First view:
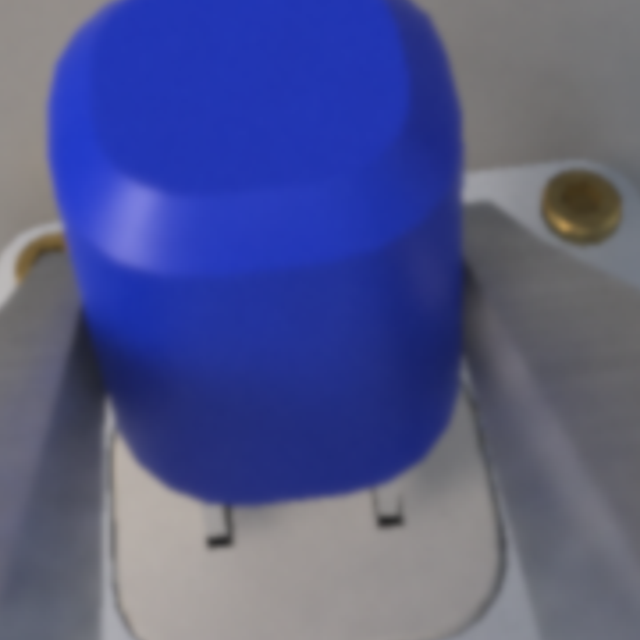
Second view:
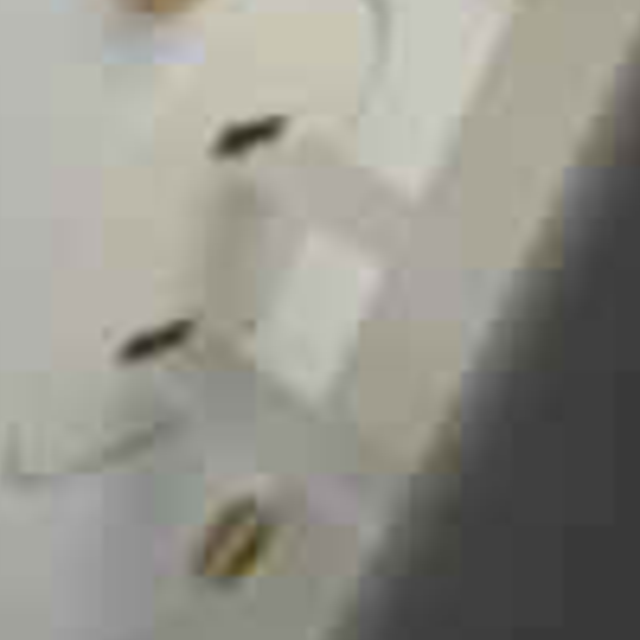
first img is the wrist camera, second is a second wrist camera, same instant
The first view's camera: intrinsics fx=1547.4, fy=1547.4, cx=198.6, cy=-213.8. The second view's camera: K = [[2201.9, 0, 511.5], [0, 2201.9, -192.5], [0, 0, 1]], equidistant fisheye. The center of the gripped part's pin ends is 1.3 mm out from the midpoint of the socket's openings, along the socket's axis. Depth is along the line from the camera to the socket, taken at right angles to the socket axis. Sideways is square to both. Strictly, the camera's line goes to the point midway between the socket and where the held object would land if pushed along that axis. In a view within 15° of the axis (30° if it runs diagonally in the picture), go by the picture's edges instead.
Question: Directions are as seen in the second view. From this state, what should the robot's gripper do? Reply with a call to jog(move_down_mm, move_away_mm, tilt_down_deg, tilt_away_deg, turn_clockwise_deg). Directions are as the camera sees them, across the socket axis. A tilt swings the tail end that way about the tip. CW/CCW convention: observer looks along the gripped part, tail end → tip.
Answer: jog(0.0, 0.2, 0, 0, 0)
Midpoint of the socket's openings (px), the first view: (300, 492)
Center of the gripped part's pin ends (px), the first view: (298, 486)
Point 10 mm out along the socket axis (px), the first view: (292, 424)
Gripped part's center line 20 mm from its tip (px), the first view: (280, 339)
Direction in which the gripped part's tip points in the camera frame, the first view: [0.10, 0.77, 0.63]
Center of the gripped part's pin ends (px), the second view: (222, 253)
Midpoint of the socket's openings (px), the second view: (203, 240)
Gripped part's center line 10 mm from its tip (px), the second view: (377, 359)
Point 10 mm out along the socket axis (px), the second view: (357, 346)
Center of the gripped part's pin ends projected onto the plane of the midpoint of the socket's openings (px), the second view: (202, 239)
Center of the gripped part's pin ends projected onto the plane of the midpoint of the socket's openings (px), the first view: (299, 495)
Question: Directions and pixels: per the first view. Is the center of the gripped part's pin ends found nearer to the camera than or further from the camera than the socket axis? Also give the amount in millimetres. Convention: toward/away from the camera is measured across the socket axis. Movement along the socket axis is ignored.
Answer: 0.2 mm nearer
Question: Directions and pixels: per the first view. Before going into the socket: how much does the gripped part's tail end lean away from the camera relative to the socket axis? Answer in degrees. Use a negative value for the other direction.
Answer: 0.1
